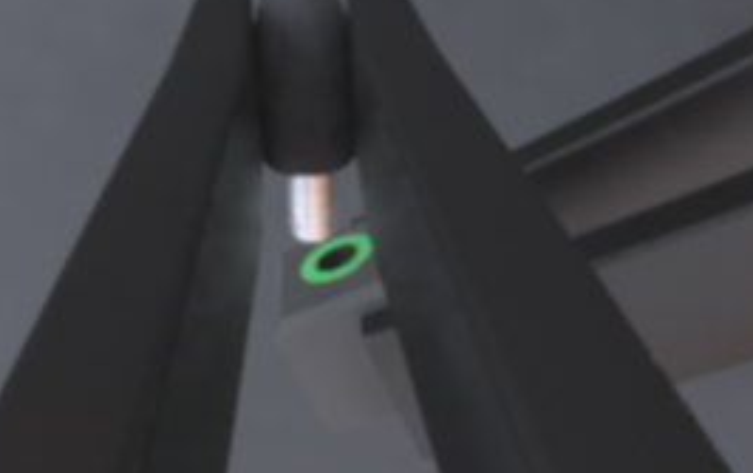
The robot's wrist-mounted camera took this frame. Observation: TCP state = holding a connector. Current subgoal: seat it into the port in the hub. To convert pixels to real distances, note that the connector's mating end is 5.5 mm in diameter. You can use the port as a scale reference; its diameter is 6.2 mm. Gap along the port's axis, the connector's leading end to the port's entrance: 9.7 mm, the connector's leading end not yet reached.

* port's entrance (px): (336, 258)
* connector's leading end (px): (314, 233)
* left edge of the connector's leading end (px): (299, 236)
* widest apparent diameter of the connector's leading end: 32 px
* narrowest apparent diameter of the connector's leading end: 18 px
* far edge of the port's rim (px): (331, 248)
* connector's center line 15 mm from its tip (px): (307, 122)
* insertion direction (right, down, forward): [0.41, 0.87, 0.29]
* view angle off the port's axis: 63°
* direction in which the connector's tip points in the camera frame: [0.05, 0.91, 0.41]
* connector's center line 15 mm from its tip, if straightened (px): (260, 127)
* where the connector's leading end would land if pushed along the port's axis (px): (347, 296)

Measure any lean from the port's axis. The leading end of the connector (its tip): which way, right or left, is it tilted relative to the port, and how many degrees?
Left, 19°

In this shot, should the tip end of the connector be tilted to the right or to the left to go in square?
It should be tilted to the right.

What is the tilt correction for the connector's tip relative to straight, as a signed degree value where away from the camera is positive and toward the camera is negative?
-10°

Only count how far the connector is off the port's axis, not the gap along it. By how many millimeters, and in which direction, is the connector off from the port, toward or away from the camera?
10.6 mm toward the camera

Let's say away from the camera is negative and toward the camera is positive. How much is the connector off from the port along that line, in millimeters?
+10.6 mm
